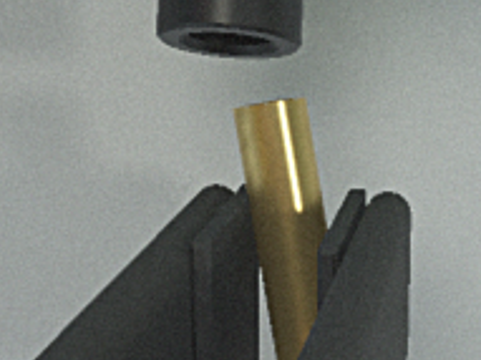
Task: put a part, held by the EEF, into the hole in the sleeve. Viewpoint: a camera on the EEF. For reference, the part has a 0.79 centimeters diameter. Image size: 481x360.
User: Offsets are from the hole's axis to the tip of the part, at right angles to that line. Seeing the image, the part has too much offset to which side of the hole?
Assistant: The right
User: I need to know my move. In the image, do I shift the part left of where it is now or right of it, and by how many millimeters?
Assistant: Left of it, 4.5 mm
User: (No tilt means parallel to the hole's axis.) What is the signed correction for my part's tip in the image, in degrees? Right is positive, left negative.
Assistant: 13°
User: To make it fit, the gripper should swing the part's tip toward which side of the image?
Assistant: Right
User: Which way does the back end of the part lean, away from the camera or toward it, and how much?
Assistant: Away from the camera, 12 degrees.
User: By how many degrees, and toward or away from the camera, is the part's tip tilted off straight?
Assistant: 12 degrees, toward the camera.
